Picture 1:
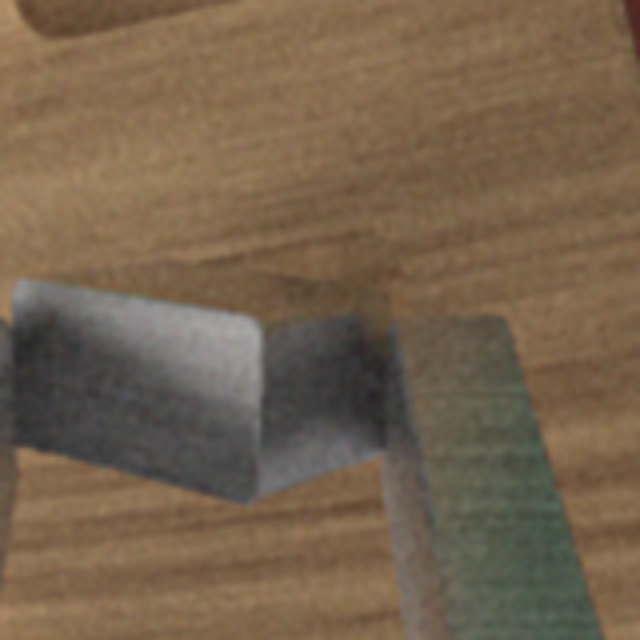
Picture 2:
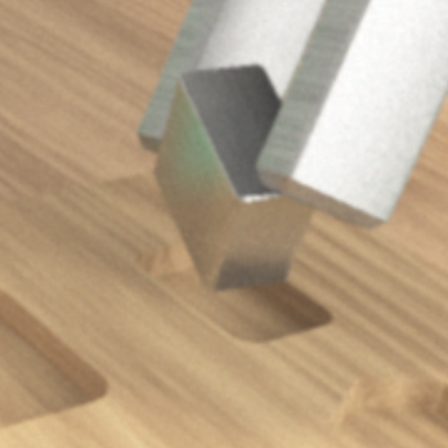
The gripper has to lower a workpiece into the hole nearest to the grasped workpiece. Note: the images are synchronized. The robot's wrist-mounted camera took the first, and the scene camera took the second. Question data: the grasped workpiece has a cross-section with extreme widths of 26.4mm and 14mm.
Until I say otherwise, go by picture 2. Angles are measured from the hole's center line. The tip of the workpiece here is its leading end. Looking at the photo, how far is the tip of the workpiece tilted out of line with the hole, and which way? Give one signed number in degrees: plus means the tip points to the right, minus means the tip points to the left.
-6°

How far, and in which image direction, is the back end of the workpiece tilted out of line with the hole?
6° to the right

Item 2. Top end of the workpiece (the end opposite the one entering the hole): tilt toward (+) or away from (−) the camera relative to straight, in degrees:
20°

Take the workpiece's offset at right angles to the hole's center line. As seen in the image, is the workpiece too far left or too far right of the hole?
Too far left

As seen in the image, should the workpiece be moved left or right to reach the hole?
Right

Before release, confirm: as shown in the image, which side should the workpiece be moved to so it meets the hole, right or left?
Right

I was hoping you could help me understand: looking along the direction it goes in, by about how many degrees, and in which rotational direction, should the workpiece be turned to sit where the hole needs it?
14° counterclockwise

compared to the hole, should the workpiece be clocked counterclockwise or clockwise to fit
counterclockwise

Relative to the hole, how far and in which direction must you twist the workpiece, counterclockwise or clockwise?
Twist it 14° counterclockwise.

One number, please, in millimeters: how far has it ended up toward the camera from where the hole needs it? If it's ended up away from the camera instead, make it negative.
-1 mm
